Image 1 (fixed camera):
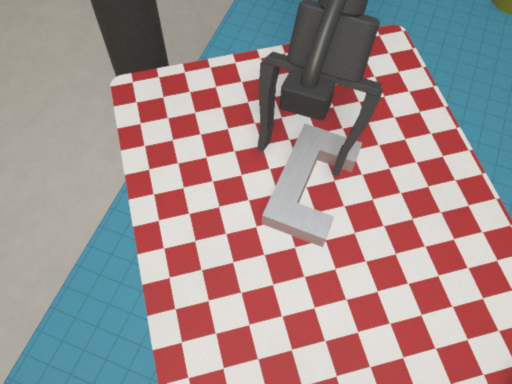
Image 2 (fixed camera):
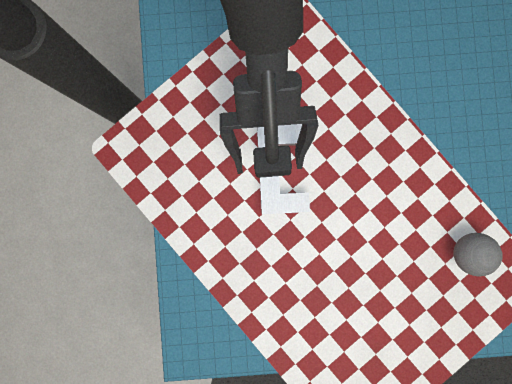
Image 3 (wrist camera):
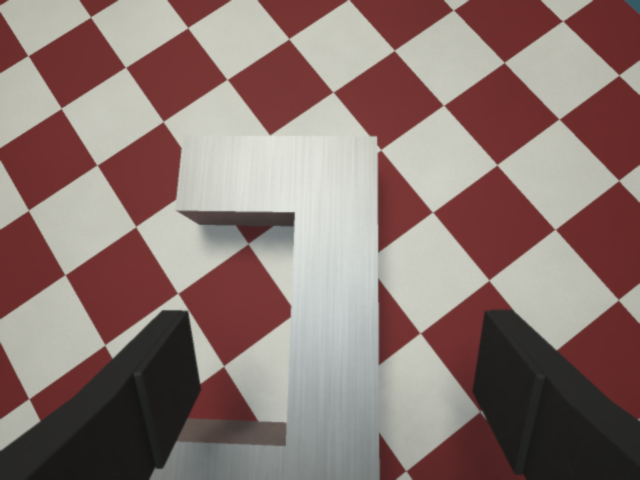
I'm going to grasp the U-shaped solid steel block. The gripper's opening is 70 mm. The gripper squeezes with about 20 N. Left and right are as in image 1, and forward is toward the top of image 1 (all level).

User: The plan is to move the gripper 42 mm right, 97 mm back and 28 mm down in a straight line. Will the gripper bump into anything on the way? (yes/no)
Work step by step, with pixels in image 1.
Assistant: Path of the gripper's tip: (299, 158) to (345, 260)
Height above the table: 35 mm to 7 mm
After 36 mm, a finger hits the U-shaped solid steel block at (281, 173).
Answer: yes
